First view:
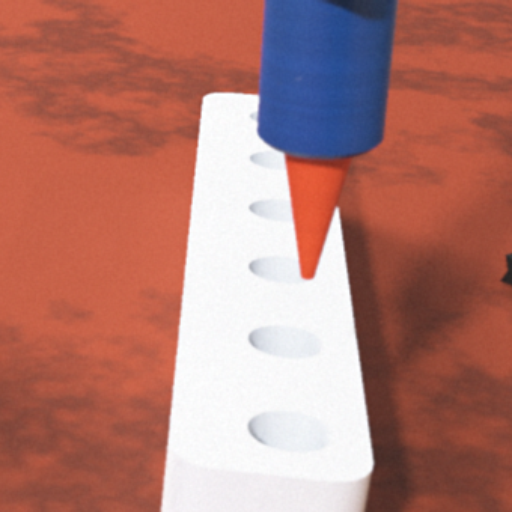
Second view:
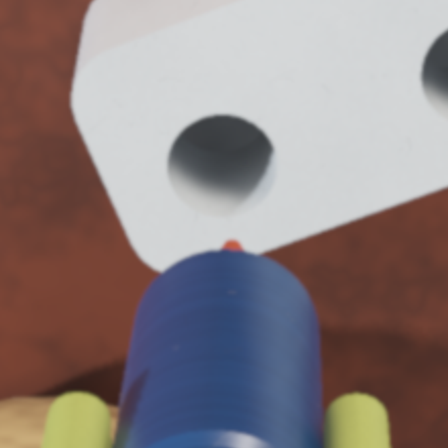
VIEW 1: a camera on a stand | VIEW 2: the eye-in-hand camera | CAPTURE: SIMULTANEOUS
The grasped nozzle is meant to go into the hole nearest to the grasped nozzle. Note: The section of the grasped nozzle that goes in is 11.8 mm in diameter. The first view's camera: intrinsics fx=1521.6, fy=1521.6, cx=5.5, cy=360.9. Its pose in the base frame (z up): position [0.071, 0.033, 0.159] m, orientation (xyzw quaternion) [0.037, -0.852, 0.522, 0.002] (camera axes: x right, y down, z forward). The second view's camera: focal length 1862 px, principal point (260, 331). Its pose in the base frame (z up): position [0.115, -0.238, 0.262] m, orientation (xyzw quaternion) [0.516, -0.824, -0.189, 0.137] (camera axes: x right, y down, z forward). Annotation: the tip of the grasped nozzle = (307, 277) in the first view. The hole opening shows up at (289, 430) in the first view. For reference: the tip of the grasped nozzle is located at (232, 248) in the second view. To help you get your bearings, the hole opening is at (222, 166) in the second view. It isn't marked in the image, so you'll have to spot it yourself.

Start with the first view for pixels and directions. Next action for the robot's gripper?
Swing the grasped nozzle's rear end 3° to the right, pivoting on its tip. Shift the grasped nozzle 1 mm nearer to the camera. Then push it straight in.
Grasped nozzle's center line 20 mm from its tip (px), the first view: (317, 163)
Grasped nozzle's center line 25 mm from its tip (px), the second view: (226, 334)
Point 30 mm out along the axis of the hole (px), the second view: (225, 260)
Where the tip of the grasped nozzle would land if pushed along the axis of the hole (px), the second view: (228, 159)
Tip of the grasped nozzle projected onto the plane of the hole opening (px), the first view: (285, 427)
